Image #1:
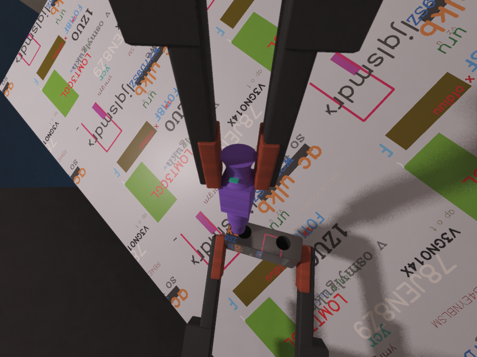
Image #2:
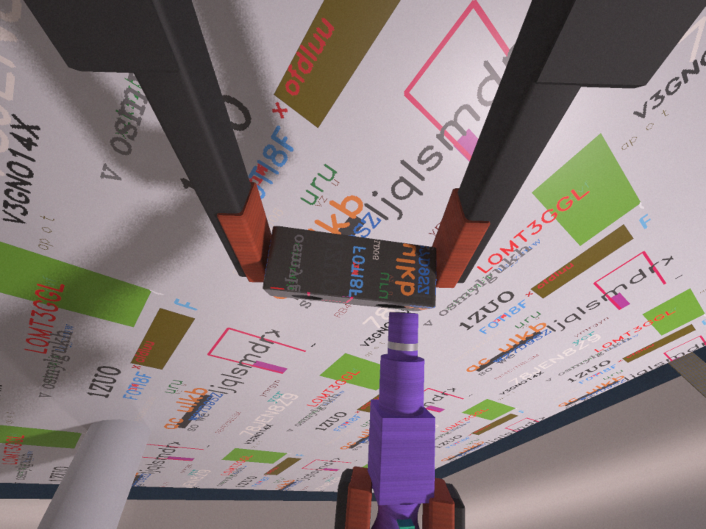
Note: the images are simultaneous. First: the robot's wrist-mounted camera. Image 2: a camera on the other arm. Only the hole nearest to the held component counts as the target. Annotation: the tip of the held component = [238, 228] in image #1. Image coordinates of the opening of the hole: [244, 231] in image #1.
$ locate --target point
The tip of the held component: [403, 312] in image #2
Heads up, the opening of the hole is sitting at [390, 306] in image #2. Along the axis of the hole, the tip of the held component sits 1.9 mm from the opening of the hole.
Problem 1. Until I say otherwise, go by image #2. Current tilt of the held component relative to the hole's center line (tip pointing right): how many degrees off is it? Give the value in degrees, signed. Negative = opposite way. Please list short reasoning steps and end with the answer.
Tip at [403, 312]
50 mm back along its center line: [399, 445]
If it were straight, that would be at [397, 451]
The difference has a component of 2.4 px right
At about 2.75 px/mm, that's 2.4 / 2.75 = 0.9 mm
Its back end leans asin(0.9 / 50) = 1° that way, so its tip points left
Answer: -1

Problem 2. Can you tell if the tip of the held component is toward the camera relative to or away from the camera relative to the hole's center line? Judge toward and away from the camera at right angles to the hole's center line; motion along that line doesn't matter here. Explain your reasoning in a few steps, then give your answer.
Image #2: tip at [403, 312], hole at [390, 306]
Image #1: tip at [238, 228], hole at [244, 231]
Let g be the gap along the axis, d the offset away from image #2's camera, and s the offset to the right in image #2
s ≈ 5.3 mm
In image #2 it looks 2.2 mm out along the axis: 0.99 g + 0.11 d = 2.2
In image #1 it looks 1.9 mm out along the axis: 0.36 g + 0.92 d - 0.14 s = 1.9
Solving: g = 2.0 mm, d = 2.1 mm
Answer: Away

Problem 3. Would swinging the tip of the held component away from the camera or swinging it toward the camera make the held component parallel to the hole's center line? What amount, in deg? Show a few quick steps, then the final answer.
Tip at [403, 312]
50 mm back along its center line: [399, 445]
If it were straight, that would be at [397, 451]
The difference has a component of 5.6 px away from the camera
At about 0.99 px/mm, that's 5.6 / 0.99 = 5.7 mm
Its back end leans asin(5.7 / 50) = 7° that way, so its tip points toward the camera
Answer: Away, 7 degrees

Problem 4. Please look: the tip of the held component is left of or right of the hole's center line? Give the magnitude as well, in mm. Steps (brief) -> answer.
Tip at [403, 312], hole at [390, 306]
Gap along the axis ≈ 1.9 mm
Pushed straight in, it lands at [403, 307]
Its miss has a component of 13.3 px right
Scale that way ≈ 2.51 px/mm
Offset = 13.3 / 2.51 = 5.3 mm
Answer: Right, 5.3 mm
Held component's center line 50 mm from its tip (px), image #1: [238, 191]
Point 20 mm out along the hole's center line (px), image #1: [245, 222]
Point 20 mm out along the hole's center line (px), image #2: [387, 358]
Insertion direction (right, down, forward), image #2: [0.09, -0.97, 0.24]
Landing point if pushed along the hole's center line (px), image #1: [238, 229]
